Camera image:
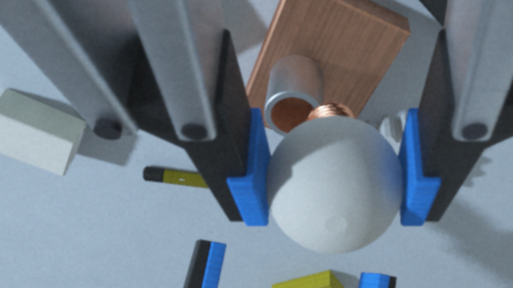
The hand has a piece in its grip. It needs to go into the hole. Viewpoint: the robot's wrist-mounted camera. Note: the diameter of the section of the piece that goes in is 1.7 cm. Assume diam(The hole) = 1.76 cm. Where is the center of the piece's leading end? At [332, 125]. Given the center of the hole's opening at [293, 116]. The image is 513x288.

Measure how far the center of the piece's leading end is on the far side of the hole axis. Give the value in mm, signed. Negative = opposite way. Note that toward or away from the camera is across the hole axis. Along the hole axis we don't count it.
-16
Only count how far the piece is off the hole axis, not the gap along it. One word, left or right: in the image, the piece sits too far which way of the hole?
right
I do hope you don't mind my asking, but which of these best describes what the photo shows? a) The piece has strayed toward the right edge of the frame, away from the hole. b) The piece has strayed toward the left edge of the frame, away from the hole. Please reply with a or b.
a
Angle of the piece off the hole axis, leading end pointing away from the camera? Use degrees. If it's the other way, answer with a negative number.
15
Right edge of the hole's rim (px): [316, 117]
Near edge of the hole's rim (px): [294, 97]
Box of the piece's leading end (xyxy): [308, 102, 355, 147]
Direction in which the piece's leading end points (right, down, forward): [-0.02, -0.56, 0.83]
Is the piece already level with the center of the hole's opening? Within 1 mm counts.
No
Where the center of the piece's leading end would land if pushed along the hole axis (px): [332, 82]
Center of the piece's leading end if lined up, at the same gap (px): [289, 159]
